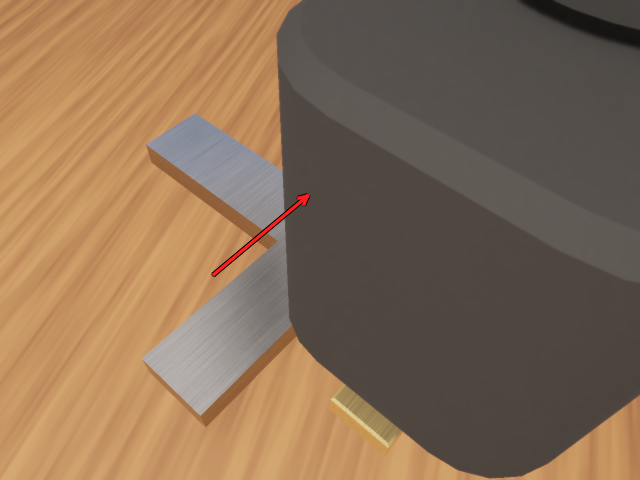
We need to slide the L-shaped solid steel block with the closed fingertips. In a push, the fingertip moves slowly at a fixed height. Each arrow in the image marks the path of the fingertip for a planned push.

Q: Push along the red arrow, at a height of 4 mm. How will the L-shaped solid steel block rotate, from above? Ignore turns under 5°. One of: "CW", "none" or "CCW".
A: none

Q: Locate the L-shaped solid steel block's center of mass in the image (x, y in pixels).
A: (253, 239)
